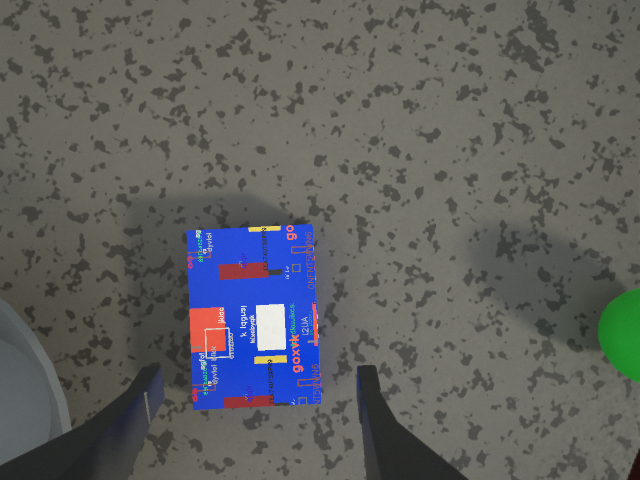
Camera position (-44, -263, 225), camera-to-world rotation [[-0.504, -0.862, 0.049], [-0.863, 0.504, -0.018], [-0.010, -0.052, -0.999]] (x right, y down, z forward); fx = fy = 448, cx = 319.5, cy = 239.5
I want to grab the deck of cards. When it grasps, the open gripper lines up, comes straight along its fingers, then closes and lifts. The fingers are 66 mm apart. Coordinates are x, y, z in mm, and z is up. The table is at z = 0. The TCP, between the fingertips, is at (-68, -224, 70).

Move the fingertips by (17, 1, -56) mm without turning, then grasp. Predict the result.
It's held firmly, and lifts cleanly.

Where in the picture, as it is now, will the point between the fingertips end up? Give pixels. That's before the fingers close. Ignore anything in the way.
(256, 319)

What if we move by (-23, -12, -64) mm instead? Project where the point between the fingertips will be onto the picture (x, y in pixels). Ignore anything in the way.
(324, 375)

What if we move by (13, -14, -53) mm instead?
(288, 310)

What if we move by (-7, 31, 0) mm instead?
(190, 447)
